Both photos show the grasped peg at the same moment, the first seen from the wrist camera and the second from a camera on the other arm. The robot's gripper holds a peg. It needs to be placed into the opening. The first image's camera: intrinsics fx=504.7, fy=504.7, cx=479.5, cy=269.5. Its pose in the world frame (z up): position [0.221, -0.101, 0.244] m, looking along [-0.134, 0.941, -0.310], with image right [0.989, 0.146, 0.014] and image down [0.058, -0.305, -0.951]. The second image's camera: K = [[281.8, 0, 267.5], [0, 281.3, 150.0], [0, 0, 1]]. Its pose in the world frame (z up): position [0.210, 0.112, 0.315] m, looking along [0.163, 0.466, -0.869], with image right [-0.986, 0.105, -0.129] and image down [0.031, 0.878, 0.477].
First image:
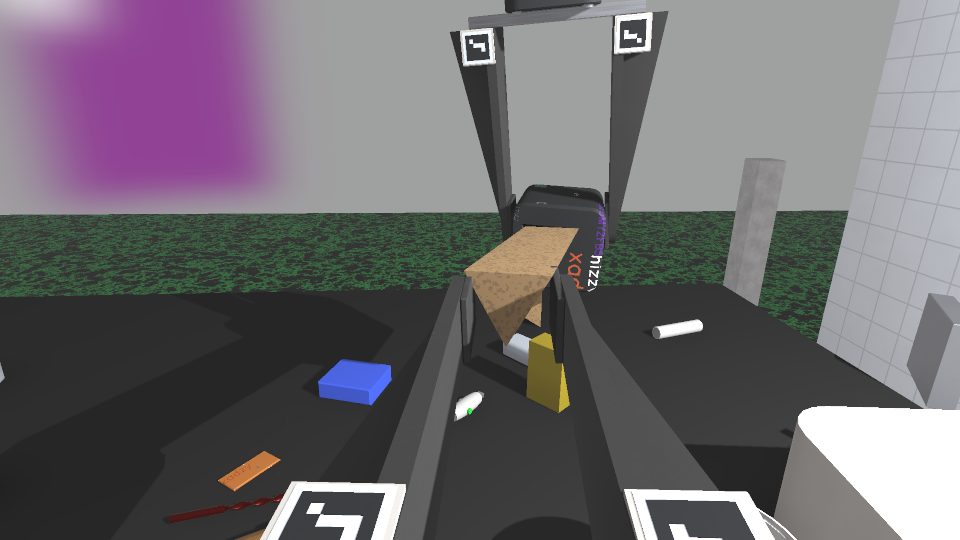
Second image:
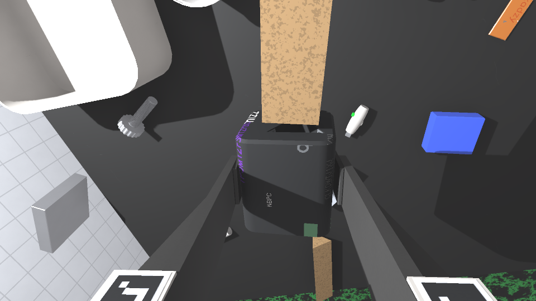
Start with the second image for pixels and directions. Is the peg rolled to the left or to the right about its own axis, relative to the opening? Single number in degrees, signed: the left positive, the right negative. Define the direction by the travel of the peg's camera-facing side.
-4

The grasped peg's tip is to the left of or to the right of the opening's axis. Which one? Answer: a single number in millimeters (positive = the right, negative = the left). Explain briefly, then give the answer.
Tip at [290, 116], opening at [296, 126]
Gap along the axis ≈ 6.1 mm
Pushed straight in, it lands at [290, 126]
Its miss has a component of 5.7 px to the left
Scale that way ≈ 1.83 px/mm
Offset = 5.7 / 1.83 = 3.1 mm
Answer: -3.1

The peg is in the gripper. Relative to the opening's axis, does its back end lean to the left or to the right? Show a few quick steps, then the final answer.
Tip at [290, 116]
50 mm back along its center line: [295, 14]
If it were straight, that would be at [289, 12]
The difference has a component of 6.3 px to the right
At about 2.25 px/mm, that's 6.3 / 2.25 = 2.8 mm
Its back end leans asin(2.8 / 50) = 3° that way, so its tip points to the left
Answer: right

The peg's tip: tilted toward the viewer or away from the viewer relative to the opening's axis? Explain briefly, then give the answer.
If it were straight, the peg would be seen about 70° from end-on
It's seen about 63° from end-on
Its back end leans 70 - 63 = 7° toward the viewer, so its tip points away from the viewer
Answer: away

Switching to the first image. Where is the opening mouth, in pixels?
[546, 241]

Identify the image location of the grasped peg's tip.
[551, 242]

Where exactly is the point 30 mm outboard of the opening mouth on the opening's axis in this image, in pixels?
[541, 257]

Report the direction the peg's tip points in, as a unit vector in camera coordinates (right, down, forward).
[0.26, -0.20, 0.95]

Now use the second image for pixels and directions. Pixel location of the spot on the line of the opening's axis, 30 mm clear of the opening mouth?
[296, 70]

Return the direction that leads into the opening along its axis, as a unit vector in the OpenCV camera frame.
[0.05, 0.89, 0.45]

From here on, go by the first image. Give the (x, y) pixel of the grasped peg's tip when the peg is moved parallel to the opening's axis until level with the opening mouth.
[552, 239]

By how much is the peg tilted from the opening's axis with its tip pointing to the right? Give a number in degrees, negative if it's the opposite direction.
5
